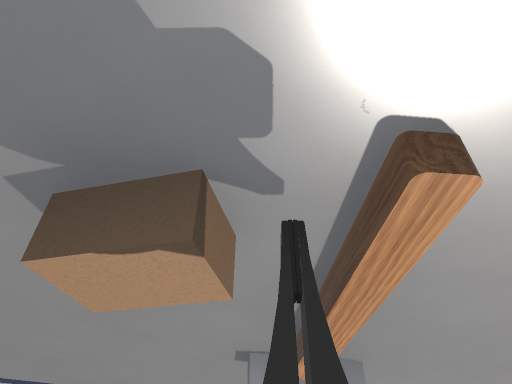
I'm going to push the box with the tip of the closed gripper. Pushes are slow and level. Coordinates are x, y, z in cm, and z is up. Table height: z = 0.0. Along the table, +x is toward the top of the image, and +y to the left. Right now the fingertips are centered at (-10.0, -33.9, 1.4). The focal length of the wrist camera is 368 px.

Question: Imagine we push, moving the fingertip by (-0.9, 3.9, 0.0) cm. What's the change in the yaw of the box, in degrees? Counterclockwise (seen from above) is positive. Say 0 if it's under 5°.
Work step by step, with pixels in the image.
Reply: The push goes from (291, 225) to (187, 238).
In the image, it goes mostly left.
The center of mass is at (143, 247).
The push's line passes through the center of mass.
Pushing left, through the center of mass, slides it with almost no turn.
Answer: 0
